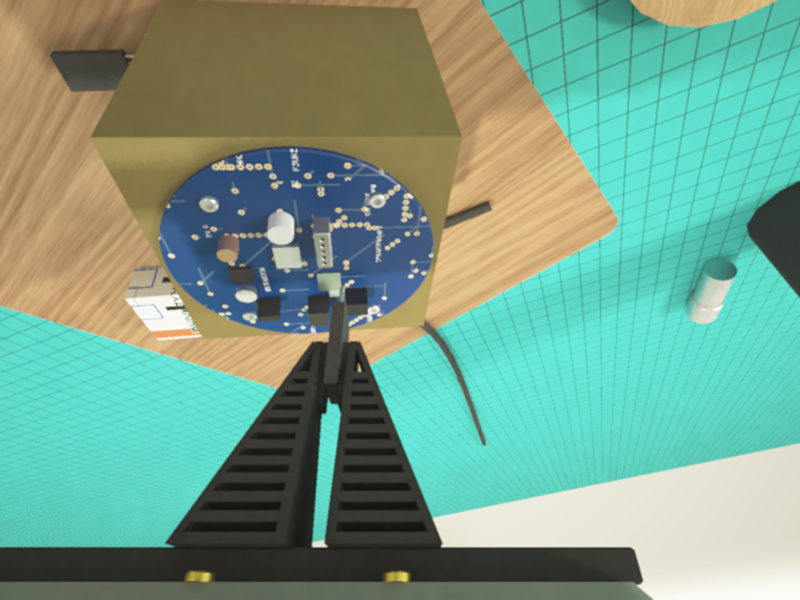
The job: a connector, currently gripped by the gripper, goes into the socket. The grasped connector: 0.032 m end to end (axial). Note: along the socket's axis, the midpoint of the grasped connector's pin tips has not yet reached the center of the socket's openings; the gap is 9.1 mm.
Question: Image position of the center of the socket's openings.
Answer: (323, 252)

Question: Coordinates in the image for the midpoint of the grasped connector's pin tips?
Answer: (343, 298)

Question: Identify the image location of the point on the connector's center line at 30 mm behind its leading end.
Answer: (334, 388)

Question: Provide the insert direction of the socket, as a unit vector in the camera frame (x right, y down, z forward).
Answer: [-0.12, -0.80, 0.59]

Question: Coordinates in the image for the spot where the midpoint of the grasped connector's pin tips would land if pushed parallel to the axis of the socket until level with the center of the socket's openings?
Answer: (342, 275)

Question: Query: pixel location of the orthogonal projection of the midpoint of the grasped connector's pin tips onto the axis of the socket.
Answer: (323, 275)

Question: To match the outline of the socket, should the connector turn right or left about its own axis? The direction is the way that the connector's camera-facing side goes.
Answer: right

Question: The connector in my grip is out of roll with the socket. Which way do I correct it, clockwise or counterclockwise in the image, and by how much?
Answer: Clockwise, by 4°.

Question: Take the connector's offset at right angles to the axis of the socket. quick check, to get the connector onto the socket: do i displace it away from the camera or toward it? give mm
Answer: toward the camera, 11 mm

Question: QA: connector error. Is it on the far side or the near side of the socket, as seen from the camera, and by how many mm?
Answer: Far side, 11 mm

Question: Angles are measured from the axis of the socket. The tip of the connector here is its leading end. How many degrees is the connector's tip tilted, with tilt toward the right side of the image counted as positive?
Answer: 7°

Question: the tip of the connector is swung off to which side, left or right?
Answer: right

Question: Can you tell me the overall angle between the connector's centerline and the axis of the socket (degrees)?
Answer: 7°
